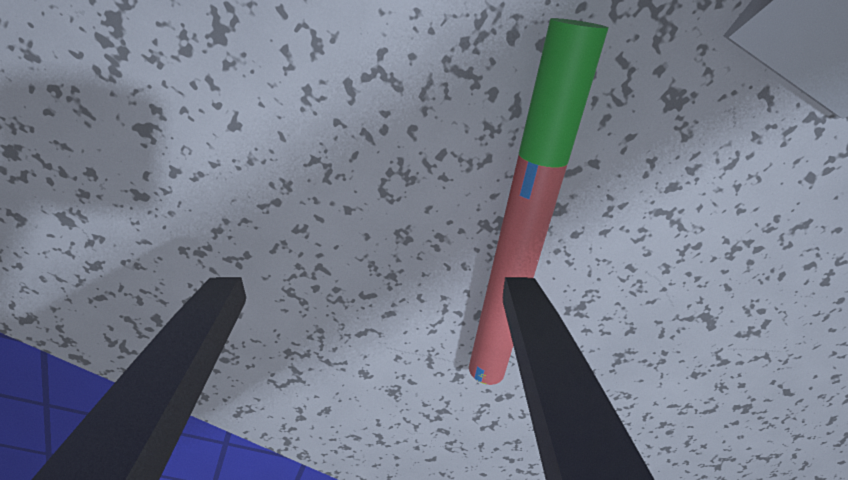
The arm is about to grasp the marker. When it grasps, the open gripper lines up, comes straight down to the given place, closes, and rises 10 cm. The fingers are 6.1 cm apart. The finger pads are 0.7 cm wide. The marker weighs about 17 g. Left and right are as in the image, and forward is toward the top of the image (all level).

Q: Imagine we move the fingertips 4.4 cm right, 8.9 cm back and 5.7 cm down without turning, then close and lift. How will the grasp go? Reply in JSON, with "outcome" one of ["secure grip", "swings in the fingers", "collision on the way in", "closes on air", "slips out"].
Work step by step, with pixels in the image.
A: Open fingertips: (426, 366) and (562, 365)
Their height above the table: 0.6 cm
Way in: clear.
The fingers overlap it by 1.0 cm from their tips.
Width at the pads: 1.5 cm
Once gripped, the pads press on it head-on.
Weight: about 17 g
Center of mass: (522, 234), 6.9 cm horizontally from the middle of where it's gripped
The pads can hold that.
Answer: {"outcome": "secure grip"}
